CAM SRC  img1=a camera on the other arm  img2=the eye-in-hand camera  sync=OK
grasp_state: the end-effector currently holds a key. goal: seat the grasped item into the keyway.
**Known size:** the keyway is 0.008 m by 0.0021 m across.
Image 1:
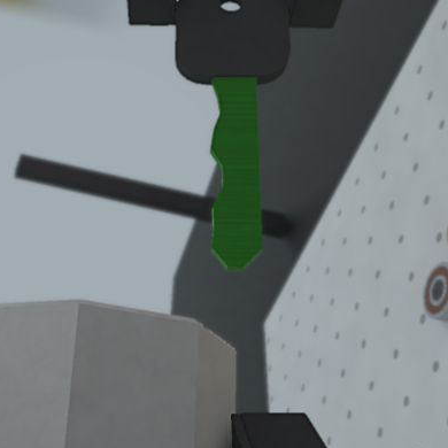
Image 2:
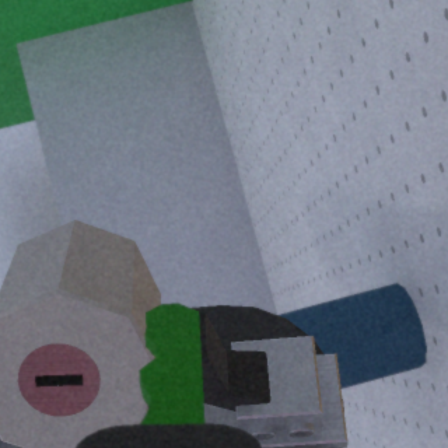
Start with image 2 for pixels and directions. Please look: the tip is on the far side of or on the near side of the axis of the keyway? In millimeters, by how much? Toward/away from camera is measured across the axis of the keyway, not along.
Near side, 21.9 mm
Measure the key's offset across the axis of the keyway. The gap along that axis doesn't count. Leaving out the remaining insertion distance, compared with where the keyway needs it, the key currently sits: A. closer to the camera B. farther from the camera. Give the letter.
A
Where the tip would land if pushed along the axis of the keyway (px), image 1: x=233, y=376
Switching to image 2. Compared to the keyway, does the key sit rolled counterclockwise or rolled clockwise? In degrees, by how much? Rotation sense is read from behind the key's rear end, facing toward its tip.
0 degrees
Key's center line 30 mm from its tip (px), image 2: x=169, y=420
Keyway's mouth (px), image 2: x=59, y=380
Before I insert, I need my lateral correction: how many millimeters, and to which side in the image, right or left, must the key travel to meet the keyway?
16.1 mm, left
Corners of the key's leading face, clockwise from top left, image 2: x=162, y=303, x=179, y=303, x=179, y=315, x=163, y=315
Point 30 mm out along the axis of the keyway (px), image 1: x=107, y=115
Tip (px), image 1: x=235, y=268
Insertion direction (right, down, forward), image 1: [-0.09, 0.92, -0.38]
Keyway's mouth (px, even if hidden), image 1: x=87, y=335
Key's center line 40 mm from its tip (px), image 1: x=231, y=46
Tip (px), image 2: x=171, y=309
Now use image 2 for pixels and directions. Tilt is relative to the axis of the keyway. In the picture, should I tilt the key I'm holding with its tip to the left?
Yes
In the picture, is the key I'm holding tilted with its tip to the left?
No
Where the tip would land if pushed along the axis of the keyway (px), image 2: x=168, y=267
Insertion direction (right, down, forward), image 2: [-0.01, -0.34, 0.94]
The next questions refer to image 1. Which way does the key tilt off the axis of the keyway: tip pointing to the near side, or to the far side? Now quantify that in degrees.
Near side, 1 degree
